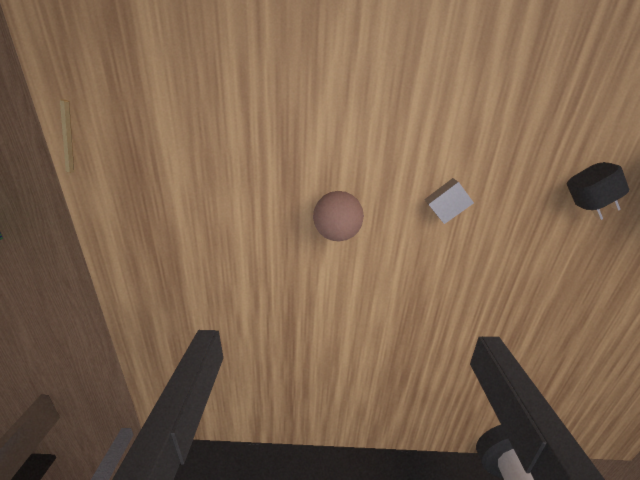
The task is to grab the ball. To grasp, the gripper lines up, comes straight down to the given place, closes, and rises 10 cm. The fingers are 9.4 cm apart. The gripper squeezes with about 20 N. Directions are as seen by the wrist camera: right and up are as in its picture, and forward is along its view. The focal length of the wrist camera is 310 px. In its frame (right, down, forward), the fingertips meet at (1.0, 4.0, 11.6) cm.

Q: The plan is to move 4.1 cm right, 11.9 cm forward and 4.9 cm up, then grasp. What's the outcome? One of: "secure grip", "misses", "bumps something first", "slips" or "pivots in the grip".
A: bumps something first

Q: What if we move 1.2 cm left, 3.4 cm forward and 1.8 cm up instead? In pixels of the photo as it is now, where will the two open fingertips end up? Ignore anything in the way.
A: (218, 283) and (413, 287)

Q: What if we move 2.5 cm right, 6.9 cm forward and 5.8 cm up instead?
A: (300, 208) and (458, 211)

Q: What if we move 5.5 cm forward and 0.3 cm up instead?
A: (253, 305) and (423, 308)

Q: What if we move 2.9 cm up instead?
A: (221, 267) and (473, 272)

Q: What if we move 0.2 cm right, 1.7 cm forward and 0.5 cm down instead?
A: (239, 342) and (459, 347)

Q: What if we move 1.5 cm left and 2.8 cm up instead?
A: (180, 269) and (432, 275)

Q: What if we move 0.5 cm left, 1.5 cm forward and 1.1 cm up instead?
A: (220, 306) and (444, 311)
